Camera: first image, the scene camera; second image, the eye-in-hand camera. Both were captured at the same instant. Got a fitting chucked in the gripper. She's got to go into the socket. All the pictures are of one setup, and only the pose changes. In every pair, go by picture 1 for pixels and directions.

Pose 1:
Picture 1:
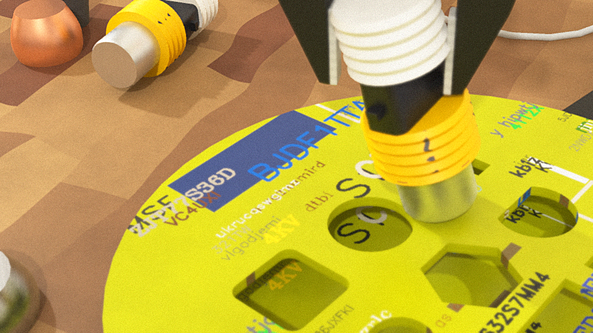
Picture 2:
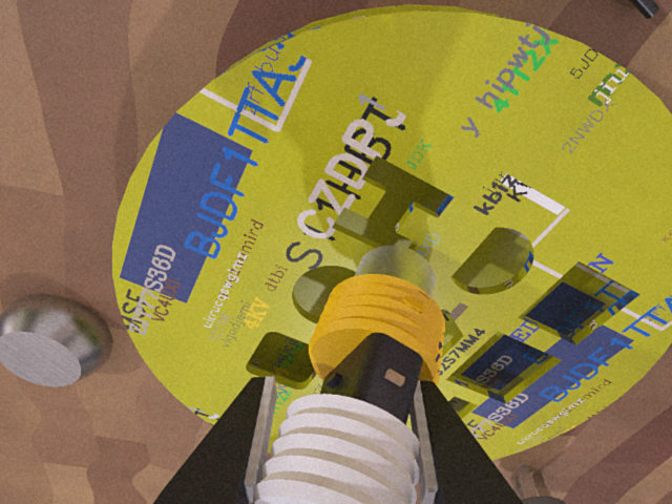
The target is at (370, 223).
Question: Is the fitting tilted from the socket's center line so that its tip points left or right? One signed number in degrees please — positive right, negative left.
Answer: 15

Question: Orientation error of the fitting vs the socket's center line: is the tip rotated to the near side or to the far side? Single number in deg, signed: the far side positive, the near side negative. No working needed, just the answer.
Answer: 3

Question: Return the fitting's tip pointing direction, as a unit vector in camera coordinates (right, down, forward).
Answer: [0.31, 0.77, 0.56]

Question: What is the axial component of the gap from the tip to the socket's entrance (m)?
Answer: 0.003

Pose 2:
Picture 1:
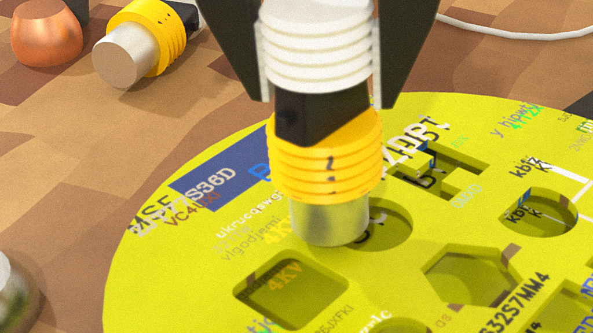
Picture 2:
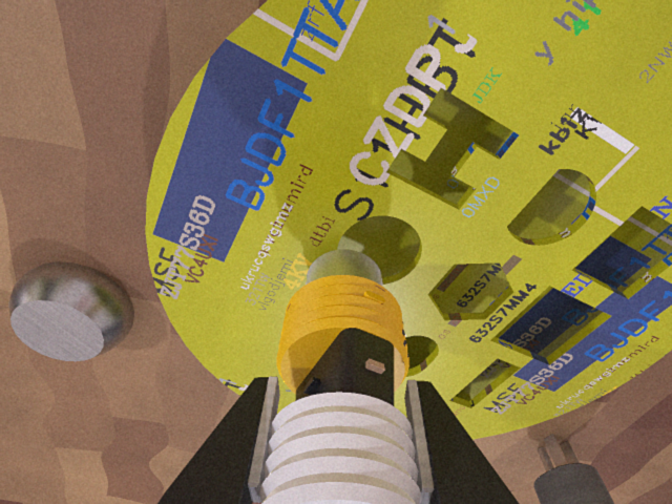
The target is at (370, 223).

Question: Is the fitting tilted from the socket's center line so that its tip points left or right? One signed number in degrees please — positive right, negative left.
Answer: 2

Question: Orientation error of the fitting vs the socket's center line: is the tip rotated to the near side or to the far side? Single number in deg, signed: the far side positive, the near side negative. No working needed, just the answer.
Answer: -1

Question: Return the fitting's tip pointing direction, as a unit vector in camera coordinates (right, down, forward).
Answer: [0.07, 0.82, 0.56]

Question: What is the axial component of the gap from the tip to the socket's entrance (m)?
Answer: 0.004

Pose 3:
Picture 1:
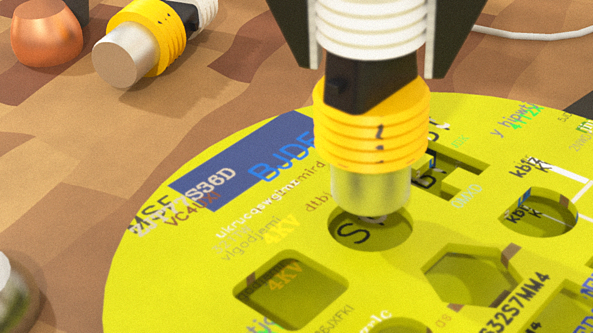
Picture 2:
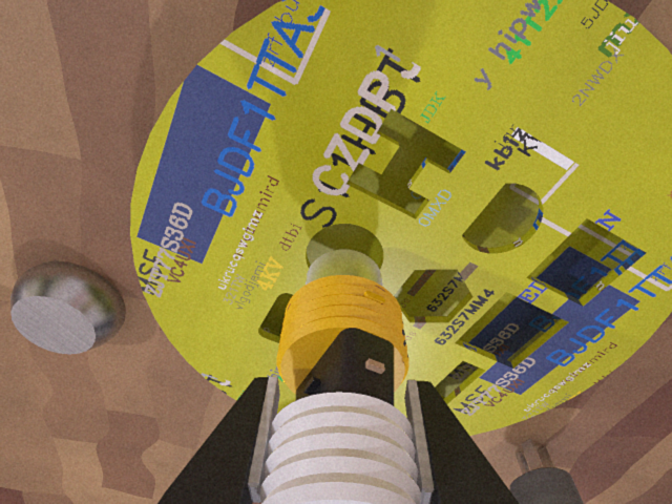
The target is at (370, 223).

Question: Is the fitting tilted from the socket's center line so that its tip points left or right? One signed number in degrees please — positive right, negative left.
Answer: 0

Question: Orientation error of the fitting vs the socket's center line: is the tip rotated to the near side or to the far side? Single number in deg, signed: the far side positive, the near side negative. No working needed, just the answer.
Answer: 0

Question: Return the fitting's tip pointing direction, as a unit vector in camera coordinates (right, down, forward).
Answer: [0.04, 0.81, 0.58]

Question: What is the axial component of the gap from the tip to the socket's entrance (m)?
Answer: 0.012
